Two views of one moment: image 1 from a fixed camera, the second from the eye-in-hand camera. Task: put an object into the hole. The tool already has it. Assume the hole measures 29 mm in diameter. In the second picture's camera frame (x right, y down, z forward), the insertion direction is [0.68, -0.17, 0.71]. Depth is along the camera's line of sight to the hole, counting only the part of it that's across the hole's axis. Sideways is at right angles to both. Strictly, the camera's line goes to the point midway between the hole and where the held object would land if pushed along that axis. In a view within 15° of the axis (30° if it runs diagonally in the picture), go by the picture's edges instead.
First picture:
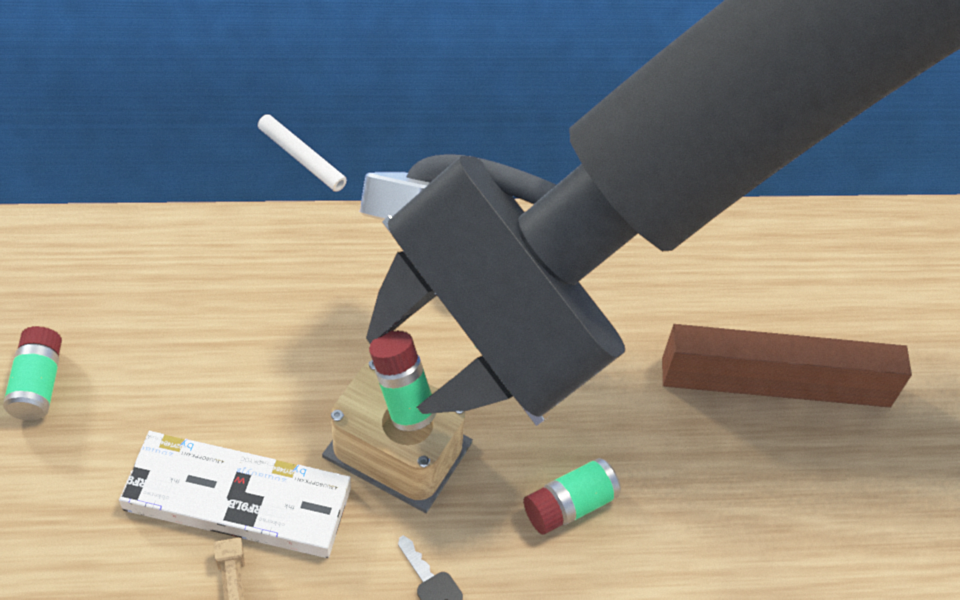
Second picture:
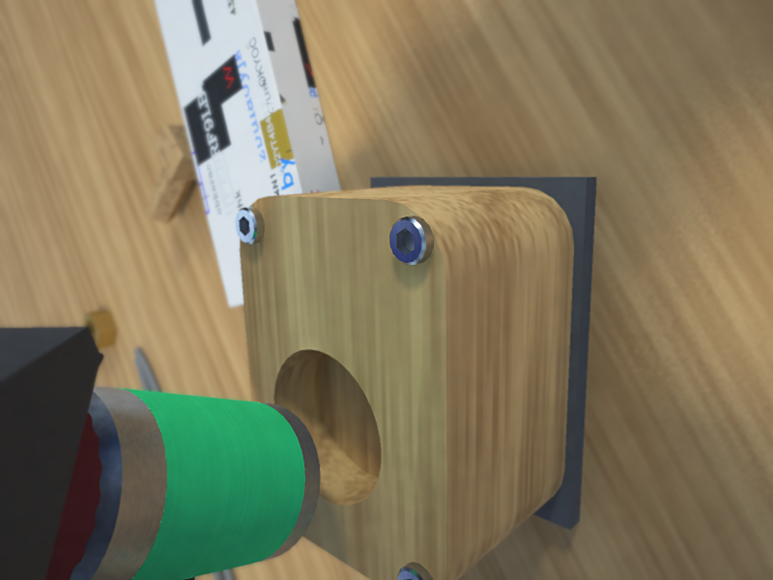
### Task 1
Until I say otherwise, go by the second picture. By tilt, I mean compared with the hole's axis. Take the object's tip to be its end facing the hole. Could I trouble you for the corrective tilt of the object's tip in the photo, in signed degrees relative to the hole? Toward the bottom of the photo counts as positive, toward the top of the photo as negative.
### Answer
-15°
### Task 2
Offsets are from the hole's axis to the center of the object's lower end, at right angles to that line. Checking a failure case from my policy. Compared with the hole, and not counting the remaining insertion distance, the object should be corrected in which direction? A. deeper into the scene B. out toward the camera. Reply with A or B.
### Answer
B
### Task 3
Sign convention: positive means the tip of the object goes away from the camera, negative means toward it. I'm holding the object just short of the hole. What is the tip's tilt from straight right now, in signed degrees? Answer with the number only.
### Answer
22
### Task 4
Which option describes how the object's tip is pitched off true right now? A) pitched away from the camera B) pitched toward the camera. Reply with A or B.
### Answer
A
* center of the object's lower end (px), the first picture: [415, 418]
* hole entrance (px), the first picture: [407, 422]
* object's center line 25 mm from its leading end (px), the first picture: [403, 383]
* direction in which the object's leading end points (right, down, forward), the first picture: [0.23, 0.81, 0.54]
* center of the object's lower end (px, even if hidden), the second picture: [267, 478]
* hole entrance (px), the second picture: [322, 427]
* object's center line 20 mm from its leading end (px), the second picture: [173, 484]
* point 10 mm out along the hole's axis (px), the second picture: [277, 447]
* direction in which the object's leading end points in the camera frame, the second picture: [0.50, 0.23, 0.83]
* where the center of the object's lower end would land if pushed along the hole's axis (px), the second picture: [319, 453]
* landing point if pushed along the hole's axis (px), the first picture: [415, 428]
